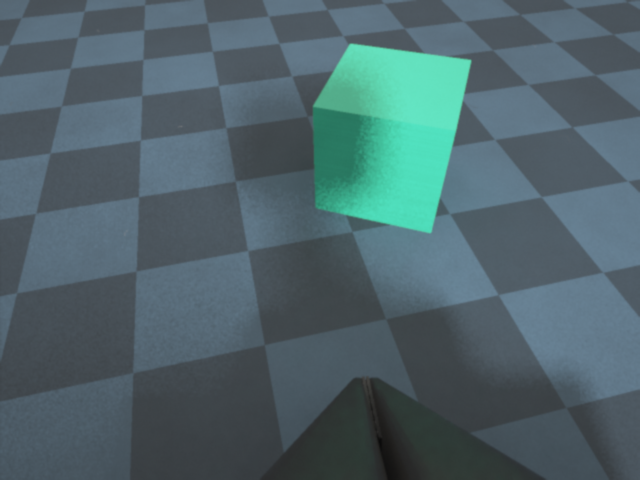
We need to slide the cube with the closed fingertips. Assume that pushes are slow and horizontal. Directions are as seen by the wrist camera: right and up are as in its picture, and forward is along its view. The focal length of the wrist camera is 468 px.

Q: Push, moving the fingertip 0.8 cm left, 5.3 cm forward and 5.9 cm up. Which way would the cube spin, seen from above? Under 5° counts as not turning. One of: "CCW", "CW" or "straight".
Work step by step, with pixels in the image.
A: The push goes from (365, 410) to (327, 183).
In the image, it goes mostly up.
The center of mass is at (390, 137). Projected to the push's height, it's at (386, 167).
The push's line passes left of the center of mass.
Pushing up, left of the center of mass, turns it clockwise.
Answer: CW
